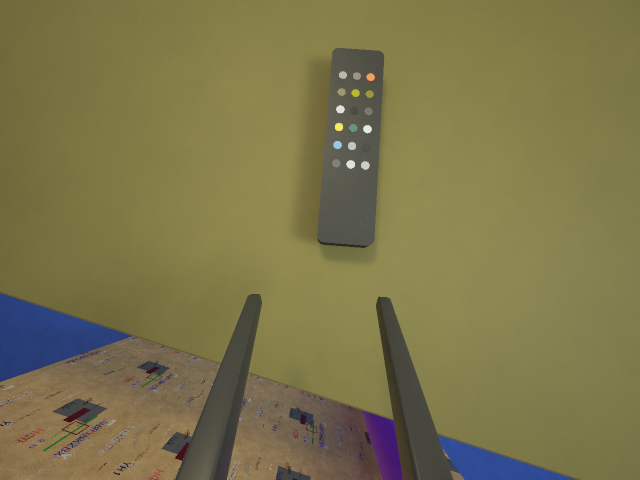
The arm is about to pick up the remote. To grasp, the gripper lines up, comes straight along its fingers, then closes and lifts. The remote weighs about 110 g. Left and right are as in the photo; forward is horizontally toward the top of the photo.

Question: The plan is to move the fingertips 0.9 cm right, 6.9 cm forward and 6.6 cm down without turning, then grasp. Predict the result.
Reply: A finger hits the remote on the way in.

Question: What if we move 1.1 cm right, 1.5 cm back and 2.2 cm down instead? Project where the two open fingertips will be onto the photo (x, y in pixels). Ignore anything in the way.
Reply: [286, 319] and [387, 321]

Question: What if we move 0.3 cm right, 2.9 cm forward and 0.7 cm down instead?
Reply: [269, 248] and [377, 250]
